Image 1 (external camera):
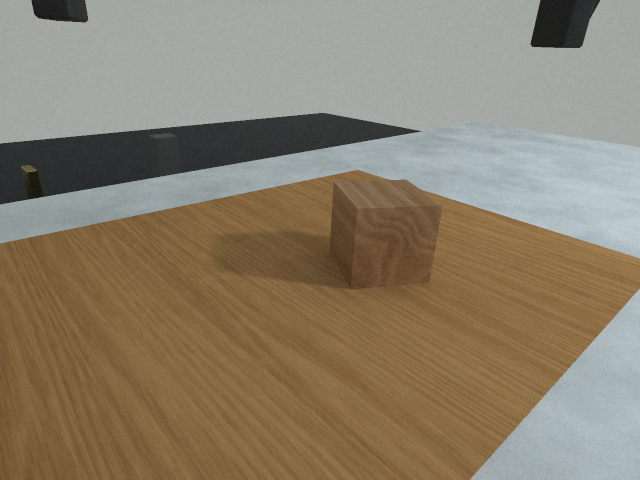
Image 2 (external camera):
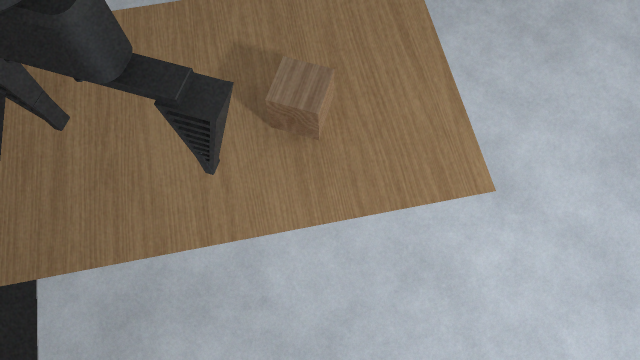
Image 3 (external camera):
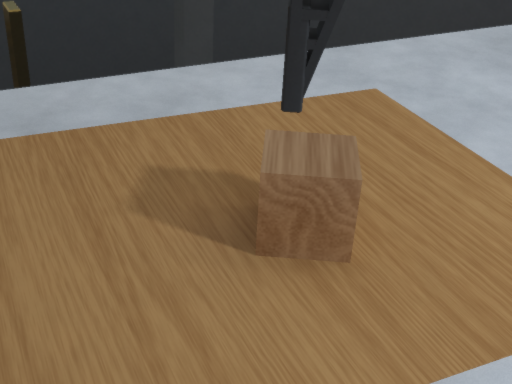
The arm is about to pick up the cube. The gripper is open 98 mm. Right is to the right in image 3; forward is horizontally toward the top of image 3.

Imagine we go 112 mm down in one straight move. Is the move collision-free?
Yes
